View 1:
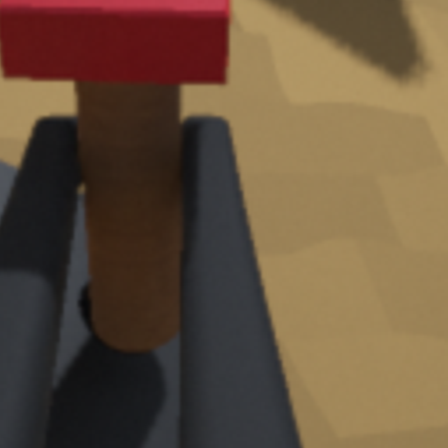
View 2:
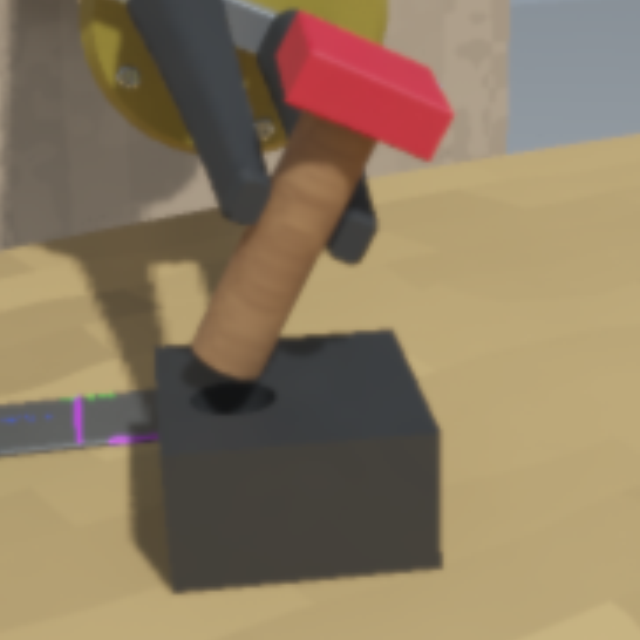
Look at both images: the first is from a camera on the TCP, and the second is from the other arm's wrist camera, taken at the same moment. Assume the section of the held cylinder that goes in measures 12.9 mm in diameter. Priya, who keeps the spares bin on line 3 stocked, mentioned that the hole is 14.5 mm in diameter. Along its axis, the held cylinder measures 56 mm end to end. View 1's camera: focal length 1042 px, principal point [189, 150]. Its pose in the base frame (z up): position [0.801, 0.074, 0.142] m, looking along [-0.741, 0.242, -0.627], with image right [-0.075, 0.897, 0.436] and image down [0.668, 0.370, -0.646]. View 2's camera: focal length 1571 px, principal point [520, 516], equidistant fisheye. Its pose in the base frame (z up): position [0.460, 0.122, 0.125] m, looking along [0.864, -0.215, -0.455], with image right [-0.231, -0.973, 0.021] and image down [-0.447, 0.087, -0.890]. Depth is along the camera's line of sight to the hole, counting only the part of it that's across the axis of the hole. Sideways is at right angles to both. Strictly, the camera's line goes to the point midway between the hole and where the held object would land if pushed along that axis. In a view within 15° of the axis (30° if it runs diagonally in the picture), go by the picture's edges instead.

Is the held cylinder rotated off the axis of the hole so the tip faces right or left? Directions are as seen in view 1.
Right
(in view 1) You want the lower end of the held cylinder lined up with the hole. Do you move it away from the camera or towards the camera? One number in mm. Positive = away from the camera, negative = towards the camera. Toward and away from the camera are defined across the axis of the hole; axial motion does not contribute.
4.3
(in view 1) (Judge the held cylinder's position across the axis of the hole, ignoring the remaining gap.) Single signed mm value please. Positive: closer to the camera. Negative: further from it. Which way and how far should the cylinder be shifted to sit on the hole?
-4.3
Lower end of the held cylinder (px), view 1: [137, 318]
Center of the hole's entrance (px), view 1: [123, 312]
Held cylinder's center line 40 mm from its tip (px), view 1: [128, 81]
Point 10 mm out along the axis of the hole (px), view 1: [150, 274]
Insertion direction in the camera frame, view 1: [-0.44, 0.65, 0.63]
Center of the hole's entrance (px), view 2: [233, 398]
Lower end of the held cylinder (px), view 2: [226, 356]
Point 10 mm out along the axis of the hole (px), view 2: [230, 341]
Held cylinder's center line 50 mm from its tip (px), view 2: [357, 93]
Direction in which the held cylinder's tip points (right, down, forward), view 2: [-0.47, 0.79, 0.40]
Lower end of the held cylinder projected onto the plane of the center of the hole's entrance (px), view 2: [228, 387]
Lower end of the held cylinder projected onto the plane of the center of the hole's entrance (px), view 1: [122, 339]
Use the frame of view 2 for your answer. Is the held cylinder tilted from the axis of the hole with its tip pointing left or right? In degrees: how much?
Left, 26°
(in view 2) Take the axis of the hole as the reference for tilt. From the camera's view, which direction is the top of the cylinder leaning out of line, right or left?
Right
